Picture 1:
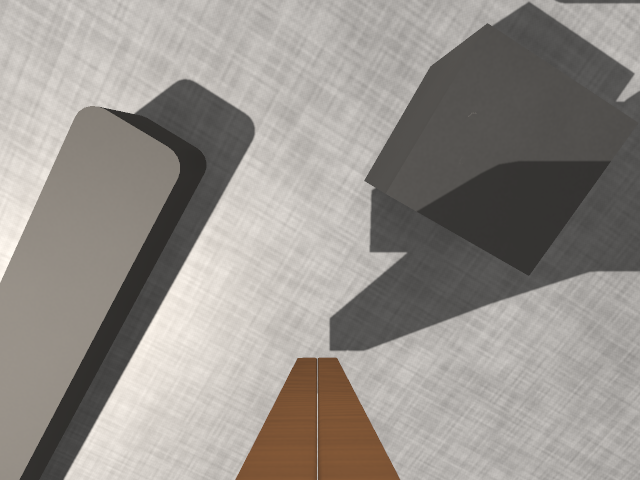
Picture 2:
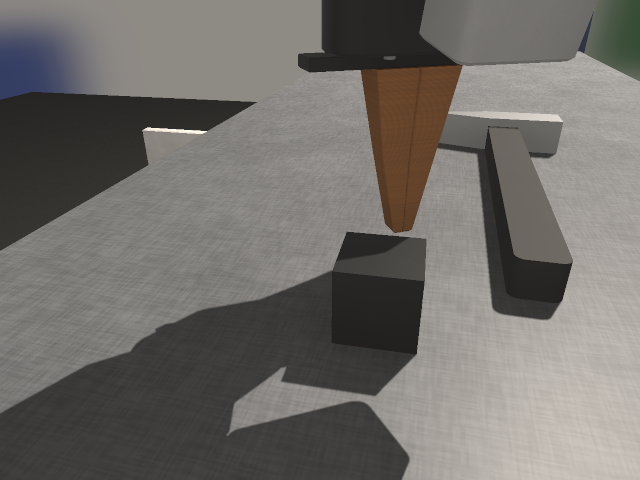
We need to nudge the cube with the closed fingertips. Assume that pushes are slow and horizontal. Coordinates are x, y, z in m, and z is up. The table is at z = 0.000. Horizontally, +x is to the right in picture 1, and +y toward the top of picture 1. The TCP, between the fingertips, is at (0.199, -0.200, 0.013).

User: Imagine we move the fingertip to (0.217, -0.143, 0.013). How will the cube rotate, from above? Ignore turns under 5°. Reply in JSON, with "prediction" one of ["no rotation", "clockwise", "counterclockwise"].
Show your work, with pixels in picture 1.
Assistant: The push goes from (317, 373) to (387, 171).
In picture 1, it goes mostly up.
The center of mass is at (473, 157). Projected to the push's height, it's at (465, 157).
The push's line passes left of the center of mass.
Pushing up, left of the center of mass, turns it clockwise.
Answer: {"prediction": "clockwise"}
